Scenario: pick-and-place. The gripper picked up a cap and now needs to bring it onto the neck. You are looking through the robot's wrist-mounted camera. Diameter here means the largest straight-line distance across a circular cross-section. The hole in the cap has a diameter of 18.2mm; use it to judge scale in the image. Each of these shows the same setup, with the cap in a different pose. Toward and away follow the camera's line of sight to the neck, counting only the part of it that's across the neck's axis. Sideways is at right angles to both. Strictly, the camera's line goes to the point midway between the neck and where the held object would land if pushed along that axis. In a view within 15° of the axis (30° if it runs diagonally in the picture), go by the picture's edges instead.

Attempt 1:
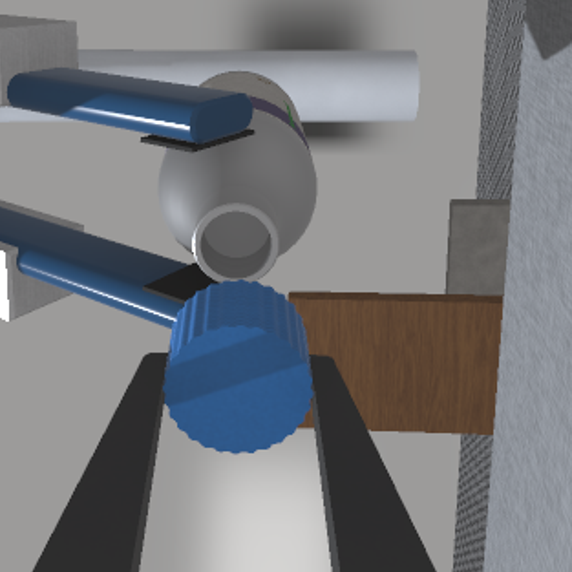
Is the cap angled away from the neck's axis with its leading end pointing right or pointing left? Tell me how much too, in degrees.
0.0°
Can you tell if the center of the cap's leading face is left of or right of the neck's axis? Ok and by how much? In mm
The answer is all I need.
Right, 0.8 mm
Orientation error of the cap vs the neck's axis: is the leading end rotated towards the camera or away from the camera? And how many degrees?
Towards, 4.2°
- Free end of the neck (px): (236, 245)

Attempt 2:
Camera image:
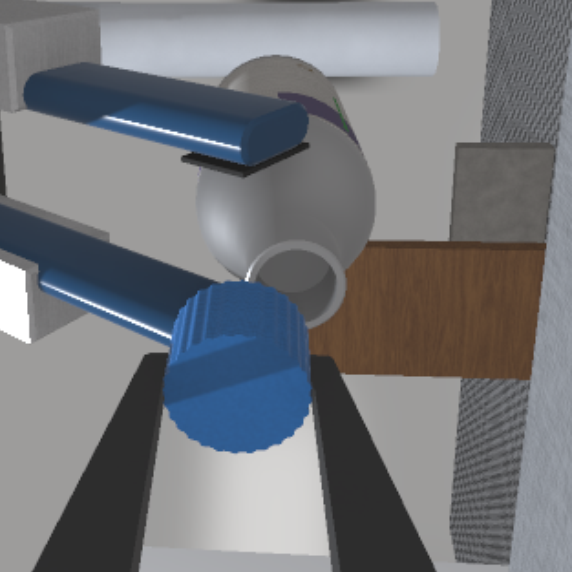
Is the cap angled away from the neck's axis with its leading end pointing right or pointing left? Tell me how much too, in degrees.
Right, 2.4°
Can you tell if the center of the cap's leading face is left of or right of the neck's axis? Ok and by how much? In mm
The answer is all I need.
Left, 9.6 mm
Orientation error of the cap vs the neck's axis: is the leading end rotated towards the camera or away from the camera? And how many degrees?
Towards, 5.4°
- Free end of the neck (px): (296, 287)

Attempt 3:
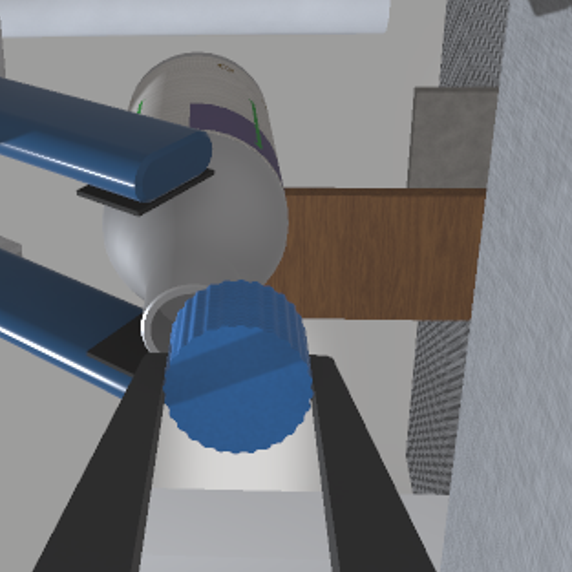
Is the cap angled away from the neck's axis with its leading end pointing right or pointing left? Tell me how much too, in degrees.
Right, 2.5°
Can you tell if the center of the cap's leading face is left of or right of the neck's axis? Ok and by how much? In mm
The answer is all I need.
Right, 7.3 mm
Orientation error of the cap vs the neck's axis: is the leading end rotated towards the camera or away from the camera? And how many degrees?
Away, 4.0°
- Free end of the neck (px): (193, 330)

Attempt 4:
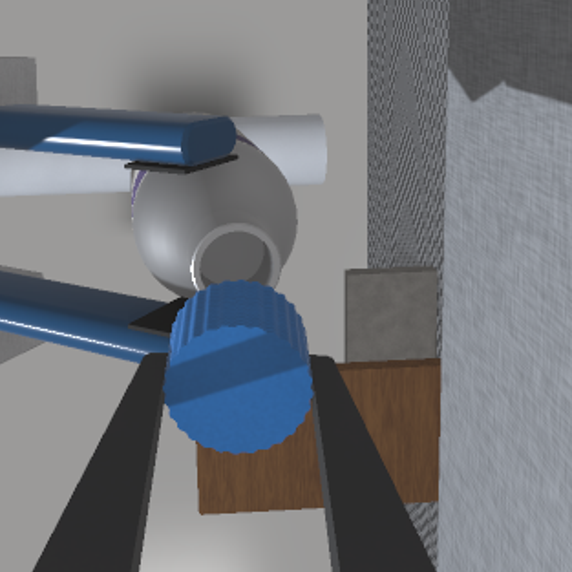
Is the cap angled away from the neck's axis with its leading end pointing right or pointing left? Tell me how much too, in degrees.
Right, 11.0°
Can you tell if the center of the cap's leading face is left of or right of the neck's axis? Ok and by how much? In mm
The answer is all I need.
Left, 4.5 mm
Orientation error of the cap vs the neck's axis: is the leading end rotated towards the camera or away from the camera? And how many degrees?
Towards, 6.3°
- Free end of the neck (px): (236, 267)

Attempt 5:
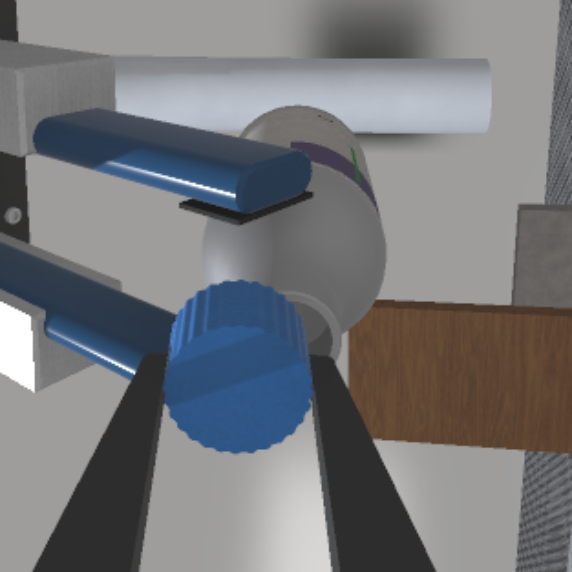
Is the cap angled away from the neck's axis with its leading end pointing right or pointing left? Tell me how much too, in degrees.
Left, 4.6°
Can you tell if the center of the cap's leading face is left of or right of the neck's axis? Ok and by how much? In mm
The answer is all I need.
Left, 8.1 mm
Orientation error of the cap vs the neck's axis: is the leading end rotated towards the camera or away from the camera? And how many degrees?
Towards, 3.6°
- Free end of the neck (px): (289, 340)

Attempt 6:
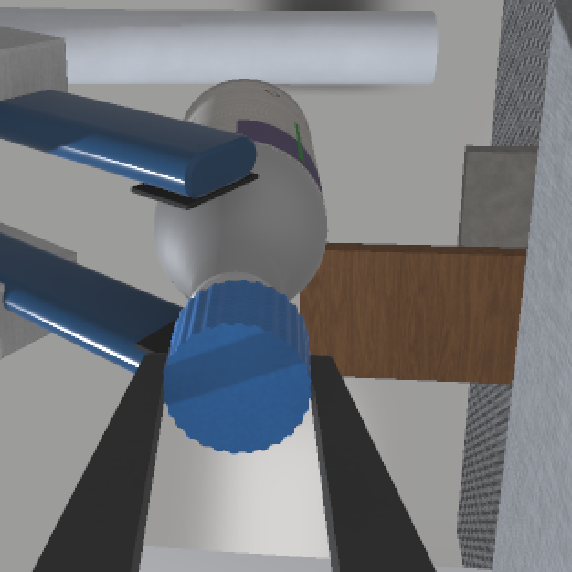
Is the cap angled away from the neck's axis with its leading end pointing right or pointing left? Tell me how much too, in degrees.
Right, 1.5°
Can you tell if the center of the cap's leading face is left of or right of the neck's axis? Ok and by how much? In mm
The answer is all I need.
Right, 1.1 mm
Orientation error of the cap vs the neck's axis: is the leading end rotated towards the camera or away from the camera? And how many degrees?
Away, 1.1°
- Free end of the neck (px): (235, 316)

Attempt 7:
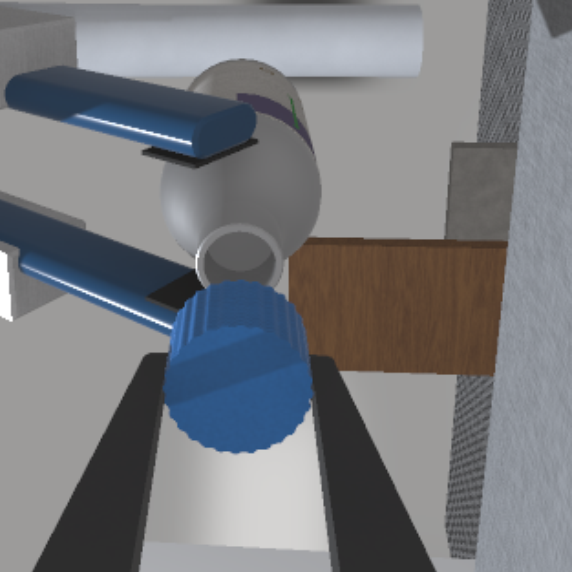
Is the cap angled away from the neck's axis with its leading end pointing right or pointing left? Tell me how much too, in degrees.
0.0°
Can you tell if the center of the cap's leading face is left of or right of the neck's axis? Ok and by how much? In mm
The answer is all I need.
0.0 mm
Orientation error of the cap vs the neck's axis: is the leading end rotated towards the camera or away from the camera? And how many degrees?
0.0°
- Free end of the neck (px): (239, 264)

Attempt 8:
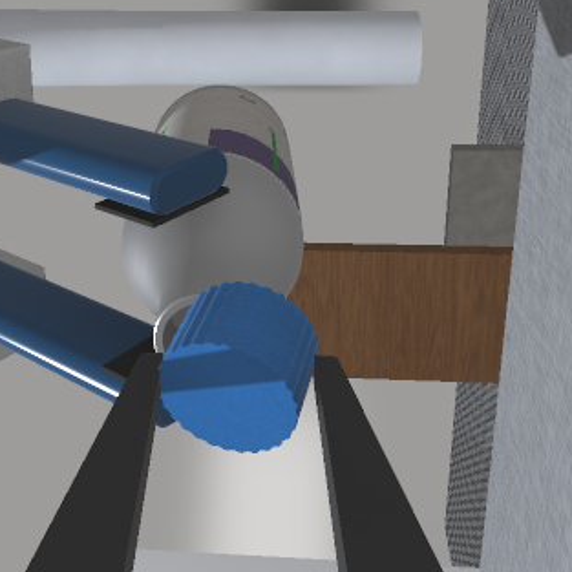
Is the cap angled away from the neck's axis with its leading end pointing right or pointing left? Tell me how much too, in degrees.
Right, 16.4°
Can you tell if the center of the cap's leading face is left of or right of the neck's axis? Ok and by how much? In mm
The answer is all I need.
Right, 7.8 mm
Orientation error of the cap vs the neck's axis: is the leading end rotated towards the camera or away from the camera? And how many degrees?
Towards, 13.1°
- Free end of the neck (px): (204, 340)
